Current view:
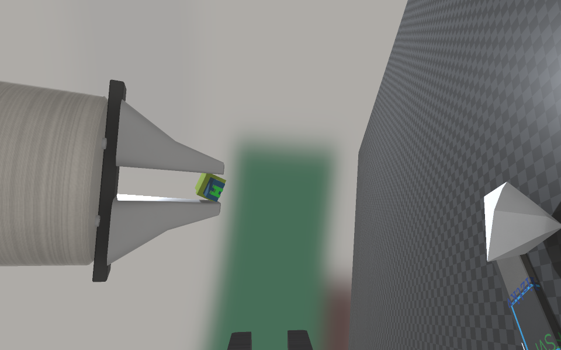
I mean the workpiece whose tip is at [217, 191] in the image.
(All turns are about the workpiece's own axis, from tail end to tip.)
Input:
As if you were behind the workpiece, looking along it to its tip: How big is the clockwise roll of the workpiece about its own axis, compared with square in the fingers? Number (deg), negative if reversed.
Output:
-20
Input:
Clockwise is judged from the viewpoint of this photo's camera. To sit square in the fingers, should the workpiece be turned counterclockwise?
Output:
yes
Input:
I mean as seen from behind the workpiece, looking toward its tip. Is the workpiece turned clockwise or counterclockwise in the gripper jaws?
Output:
counterclockwise
